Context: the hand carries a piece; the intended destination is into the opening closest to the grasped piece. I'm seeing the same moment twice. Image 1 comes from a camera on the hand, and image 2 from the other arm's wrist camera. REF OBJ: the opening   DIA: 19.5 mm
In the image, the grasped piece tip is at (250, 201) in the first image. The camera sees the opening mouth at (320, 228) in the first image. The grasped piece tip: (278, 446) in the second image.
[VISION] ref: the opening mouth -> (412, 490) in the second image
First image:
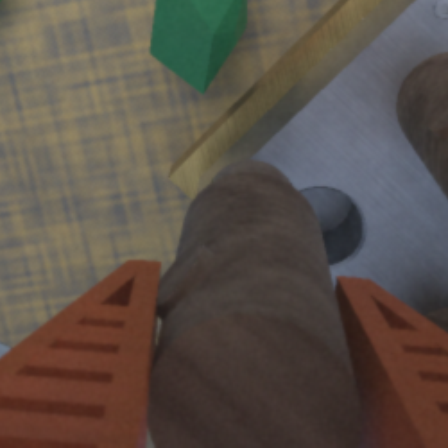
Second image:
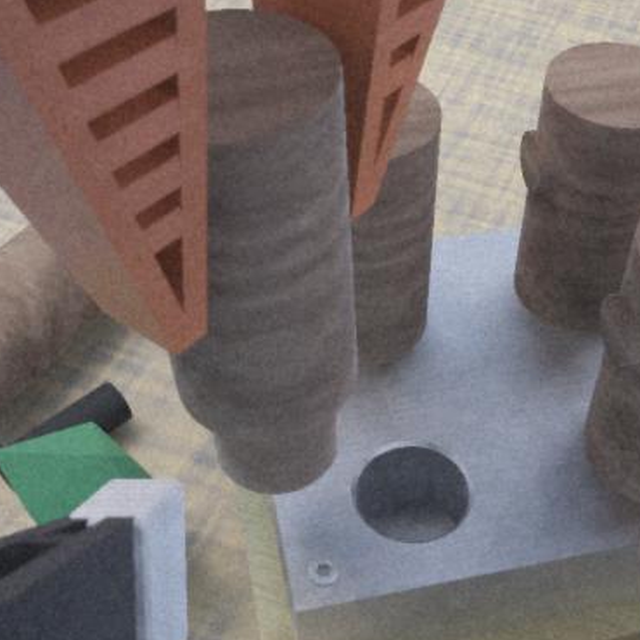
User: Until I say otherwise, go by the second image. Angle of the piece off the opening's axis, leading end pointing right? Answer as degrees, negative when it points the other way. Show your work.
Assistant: Leading end at (278, 446)
50 mm back along its center line: (240, 190)
If it were straight, that would be at (256, 192)
The difference has a component of 15.6 px left
At about 8.58 px/mm, that's 15.6 / 8.58 = 1.8 mm
Its rear end leans asin(1.8 / 50) = 2° that way, so its leading end points right
So: 2

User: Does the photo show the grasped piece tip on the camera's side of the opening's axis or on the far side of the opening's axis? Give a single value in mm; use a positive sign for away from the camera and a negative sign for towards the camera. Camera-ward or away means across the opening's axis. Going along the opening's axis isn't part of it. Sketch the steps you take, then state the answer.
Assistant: The second image: leading end at (278, 446), opening at (412, 490)
The first image: leading end at (250, 201), opening at (320, 228)
Let g be the gap along the axis, d the offset away from the second image's camera, and s the offset to the right in the second image
s ≈ -21.5 mm
In the second image it looks 5.1 mm out along the axis: 0.56 g + 0.82 d + 0.09 s = 5.1
In the first image it looks -7.7 mm out along the axis: 0.44 g - 0.33 d + 0.84 s = -7.7
Solving: g = 19.8 mm, d = -5.0 mm
So: -5.0

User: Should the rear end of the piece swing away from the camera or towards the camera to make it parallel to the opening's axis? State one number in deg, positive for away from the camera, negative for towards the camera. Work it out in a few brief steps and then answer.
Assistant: If it were straight, the piece would be seen about 37° from end-on
It's seen about 37° from end-on
Its rear end leans 37 - 37 = 0°
So: 0
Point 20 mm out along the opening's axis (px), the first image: (330, 272)
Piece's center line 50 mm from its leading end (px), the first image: (251, 337)
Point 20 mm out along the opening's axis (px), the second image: (417, 418)
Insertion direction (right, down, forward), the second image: [-0.04, 0.67, 0.75]
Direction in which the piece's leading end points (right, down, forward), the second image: [-0.01, 0.67, 0.74]
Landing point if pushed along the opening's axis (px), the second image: (285, 517)
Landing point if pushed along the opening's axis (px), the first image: (249, 166)

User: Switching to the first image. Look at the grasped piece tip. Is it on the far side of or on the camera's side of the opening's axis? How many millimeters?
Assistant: Camera's side, 17.0 mm
